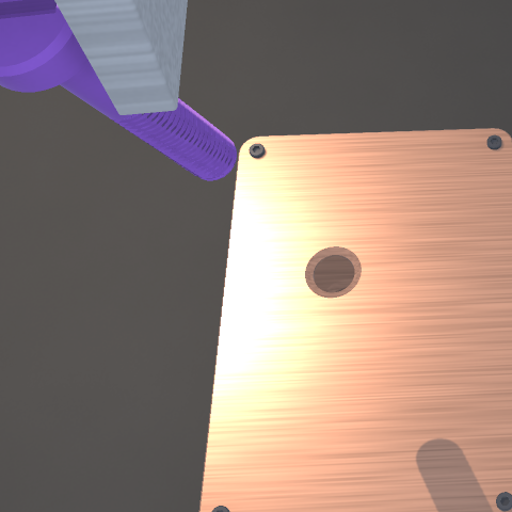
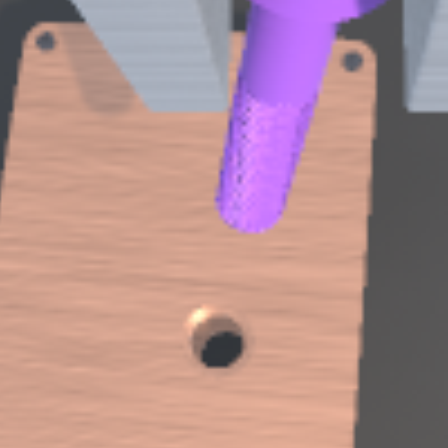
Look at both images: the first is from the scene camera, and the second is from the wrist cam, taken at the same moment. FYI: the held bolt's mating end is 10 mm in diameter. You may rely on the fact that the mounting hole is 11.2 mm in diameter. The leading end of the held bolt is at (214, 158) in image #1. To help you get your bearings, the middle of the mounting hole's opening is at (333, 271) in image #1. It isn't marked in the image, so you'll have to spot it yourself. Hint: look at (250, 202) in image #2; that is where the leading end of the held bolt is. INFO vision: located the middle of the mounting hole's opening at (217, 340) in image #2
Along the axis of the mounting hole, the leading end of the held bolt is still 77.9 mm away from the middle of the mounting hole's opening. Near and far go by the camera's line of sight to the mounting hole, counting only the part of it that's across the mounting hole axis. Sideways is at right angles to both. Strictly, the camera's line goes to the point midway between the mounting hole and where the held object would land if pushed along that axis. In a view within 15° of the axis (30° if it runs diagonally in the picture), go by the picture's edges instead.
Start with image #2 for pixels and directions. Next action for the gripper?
Tilt the held bolt's upper end 9 degrees left and 11 degrees down in the image, pivoting on its tip. Move the held bolt 10.6 mm left and 8.5 mm down in the image. Then slide it straight in.
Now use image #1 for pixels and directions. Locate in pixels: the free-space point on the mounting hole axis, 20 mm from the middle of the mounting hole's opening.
(319, 240)
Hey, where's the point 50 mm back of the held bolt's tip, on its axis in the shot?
(74, 55)
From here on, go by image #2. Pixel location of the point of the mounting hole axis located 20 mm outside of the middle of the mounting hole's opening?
(209, 325)
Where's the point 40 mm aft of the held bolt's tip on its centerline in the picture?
(286, 48)
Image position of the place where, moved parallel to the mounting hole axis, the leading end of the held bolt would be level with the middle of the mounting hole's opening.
(269, 300)
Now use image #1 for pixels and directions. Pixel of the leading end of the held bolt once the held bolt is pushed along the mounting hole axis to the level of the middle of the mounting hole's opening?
(293, 305)
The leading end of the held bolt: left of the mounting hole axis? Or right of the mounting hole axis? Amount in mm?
left, 13.0 mm
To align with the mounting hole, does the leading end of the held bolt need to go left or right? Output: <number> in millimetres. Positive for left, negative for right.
-13.0
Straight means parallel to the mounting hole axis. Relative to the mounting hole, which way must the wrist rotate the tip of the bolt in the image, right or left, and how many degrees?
Left, 12 degrees
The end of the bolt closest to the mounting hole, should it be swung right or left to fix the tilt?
It should be swung left.
